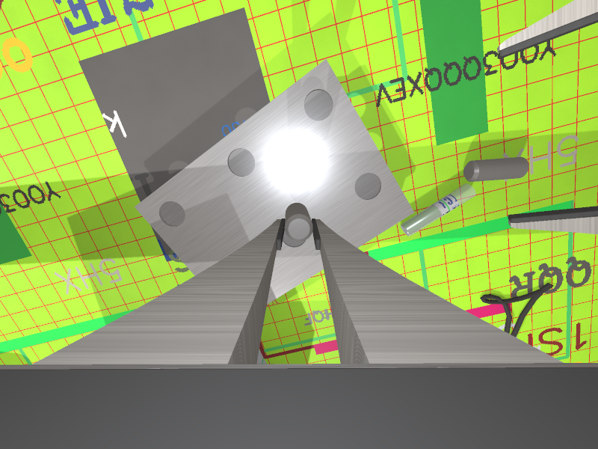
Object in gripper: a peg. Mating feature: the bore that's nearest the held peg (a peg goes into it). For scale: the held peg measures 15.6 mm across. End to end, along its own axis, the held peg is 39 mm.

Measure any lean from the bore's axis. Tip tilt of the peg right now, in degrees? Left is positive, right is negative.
+2.3°
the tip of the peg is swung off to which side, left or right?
left
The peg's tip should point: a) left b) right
b
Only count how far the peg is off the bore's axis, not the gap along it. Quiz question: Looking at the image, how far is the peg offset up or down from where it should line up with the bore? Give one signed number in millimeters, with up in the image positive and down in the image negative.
+18 mm
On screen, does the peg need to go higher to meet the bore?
No
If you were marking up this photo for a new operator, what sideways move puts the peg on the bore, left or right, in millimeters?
Left, 2 mm
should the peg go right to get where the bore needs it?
no
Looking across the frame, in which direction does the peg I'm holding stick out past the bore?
To the right.
